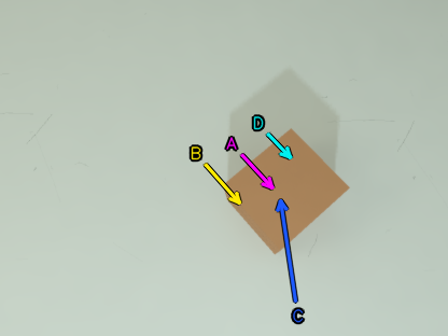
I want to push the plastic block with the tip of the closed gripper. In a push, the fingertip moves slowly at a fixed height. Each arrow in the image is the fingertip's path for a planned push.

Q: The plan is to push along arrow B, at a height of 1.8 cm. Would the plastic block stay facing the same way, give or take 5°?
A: No
